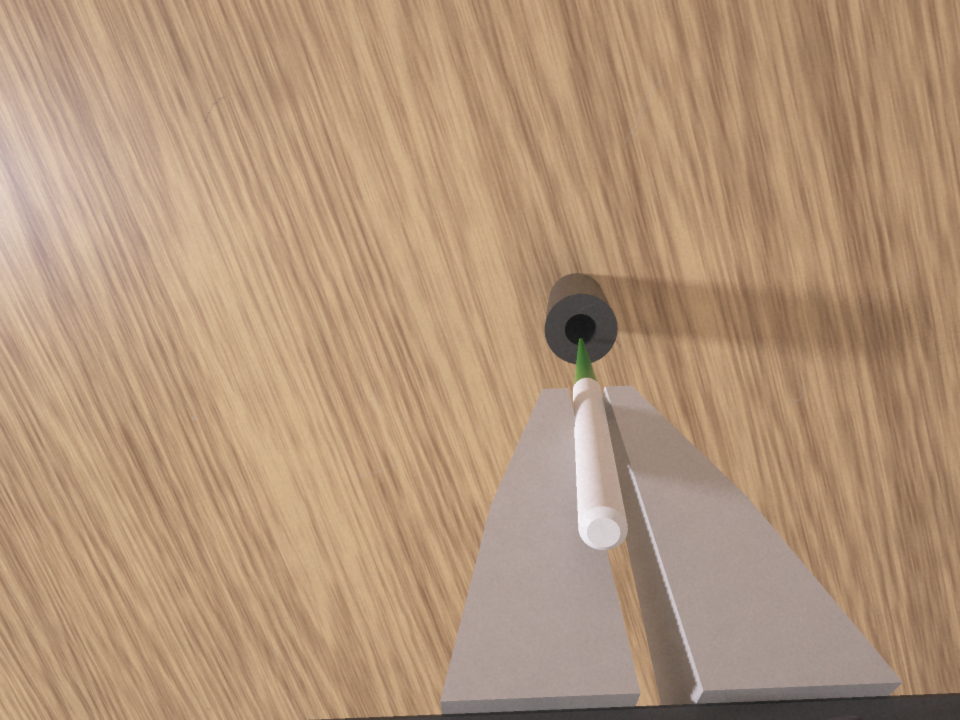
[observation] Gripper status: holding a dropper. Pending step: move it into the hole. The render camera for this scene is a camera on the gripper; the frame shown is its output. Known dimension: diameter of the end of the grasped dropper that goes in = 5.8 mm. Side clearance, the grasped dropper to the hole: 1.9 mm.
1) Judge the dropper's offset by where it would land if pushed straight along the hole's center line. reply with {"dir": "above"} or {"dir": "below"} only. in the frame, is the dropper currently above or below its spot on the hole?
{"dir": "below"}
